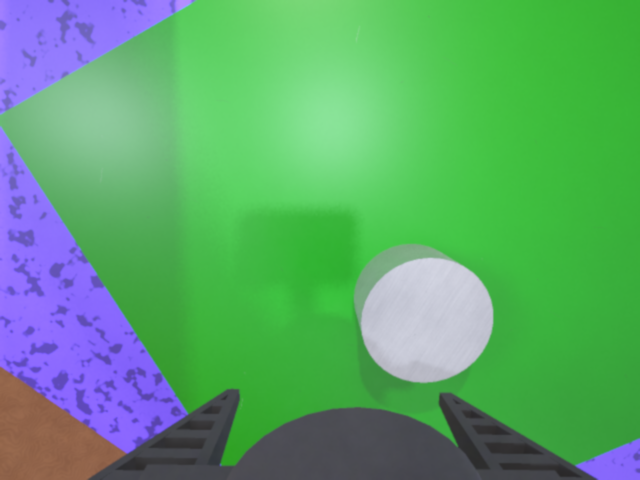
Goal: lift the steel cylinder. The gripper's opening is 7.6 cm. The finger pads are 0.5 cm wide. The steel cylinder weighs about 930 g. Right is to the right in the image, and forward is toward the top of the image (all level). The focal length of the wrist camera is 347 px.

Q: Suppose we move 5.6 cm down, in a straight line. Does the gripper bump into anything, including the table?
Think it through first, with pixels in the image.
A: Path of the gripper's tip: (339, 396) to (333, 332)
Height above the table: 7.8 cm to 2.2 cm
After 4.2 cm, a finger hits the steel cylinder at (418, 349).
Answer: Yes.
